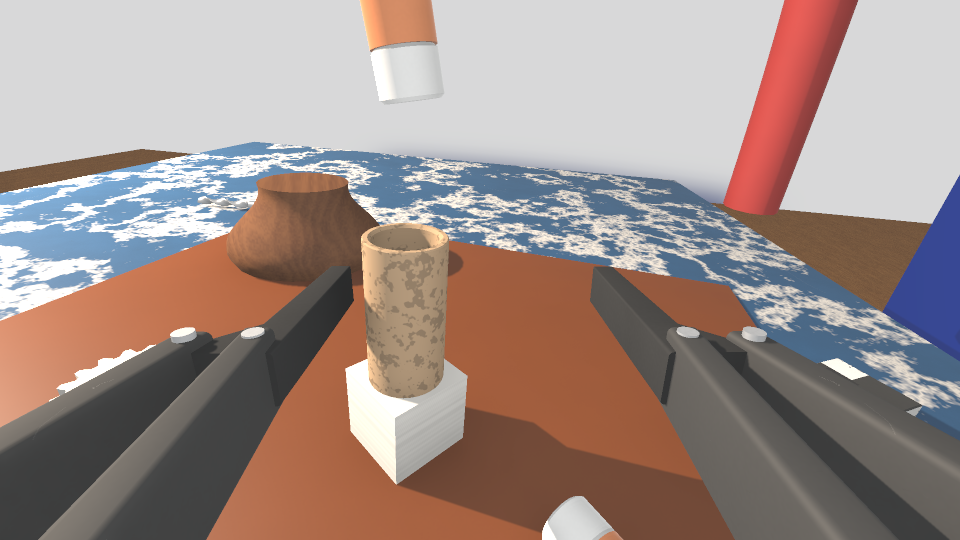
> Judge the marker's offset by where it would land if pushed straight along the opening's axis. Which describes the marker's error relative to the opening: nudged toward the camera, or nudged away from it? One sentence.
It's nudged away from the camera.
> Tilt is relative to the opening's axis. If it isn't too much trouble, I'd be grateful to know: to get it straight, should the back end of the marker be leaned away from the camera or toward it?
Toward
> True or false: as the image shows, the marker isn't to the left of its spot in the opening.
True
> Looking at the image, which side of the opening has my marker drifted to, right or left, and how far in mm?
Right, 2 mm
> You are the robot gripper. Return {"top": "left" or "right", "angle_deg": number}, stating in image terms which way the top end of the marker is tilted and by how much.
{"top": "left", "angle_deg": 11}
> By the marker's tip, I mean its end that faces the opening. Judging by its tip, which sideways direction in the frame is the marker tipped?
Right
